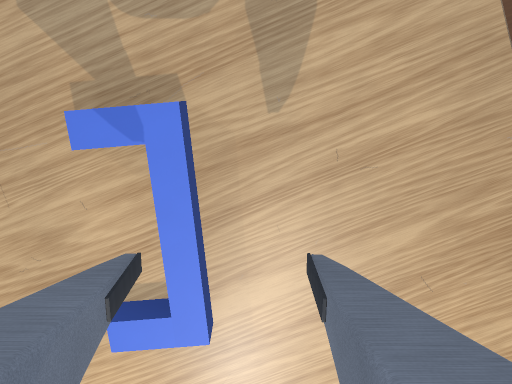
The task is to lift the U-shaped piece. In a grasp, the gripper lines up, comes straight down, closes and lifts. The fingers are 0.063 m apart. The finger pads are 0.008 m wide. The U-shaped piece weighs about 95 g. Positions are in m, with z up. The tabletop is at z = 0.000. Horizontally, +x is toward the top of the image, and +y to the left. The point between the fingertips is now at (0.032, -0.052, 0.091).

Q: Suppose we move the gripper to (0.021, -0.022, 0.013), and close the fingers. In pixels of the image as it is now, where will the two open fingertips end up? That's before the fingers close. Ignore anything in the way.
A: (127, 224) and (235, 225)

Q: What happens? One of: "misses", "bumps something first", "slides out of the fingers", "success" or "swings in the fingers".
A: success
